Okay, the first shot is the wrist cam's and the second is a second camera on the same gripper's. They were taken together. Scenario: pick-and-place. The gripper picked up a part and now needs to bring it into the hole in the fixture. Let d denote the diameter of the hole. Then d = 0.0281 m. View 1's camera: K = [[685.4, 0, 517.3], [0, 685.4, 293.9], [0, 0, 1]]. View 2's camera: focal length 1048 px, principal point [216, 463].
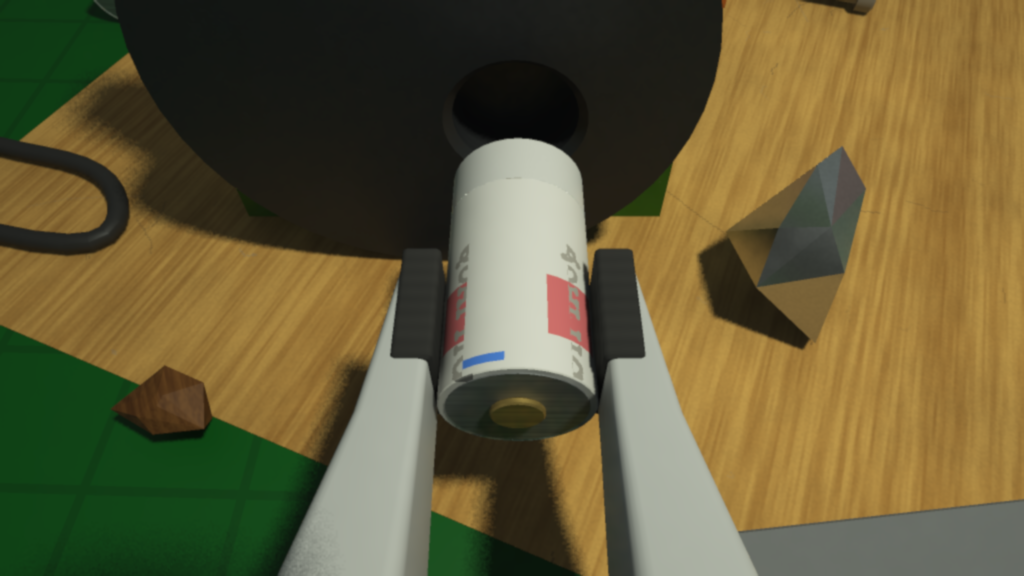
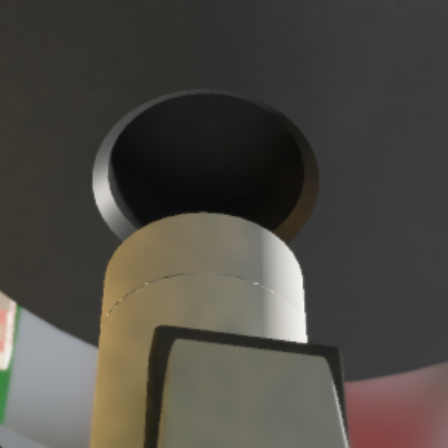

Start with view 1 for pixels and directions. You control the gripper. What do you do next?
It's lined up and straight, so slide it straight in.
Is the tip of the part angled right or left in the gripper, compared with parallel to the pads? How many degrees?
0°
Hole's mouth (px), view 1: [515, 122]
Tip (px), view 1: [518, 186]
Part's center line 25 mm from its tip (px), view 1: [517, 284]
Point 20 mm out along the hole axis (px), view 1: [515, 188]
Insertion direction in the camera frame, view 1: [0.00, -0.81, 0.59]
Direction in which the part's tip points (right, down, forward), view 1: [0.00, -0.81, 0.59]
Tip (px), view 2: [203, 287]
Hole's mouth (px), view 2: [205, 187]
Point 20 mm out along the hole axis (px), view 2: [205, 288]
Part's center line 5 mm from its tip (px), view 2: [203, 315]
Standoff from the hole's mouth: 19.3 mm
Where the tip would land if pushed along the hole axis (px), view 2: [204, 190]
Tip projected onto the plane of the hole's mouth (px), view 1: [518, 123]
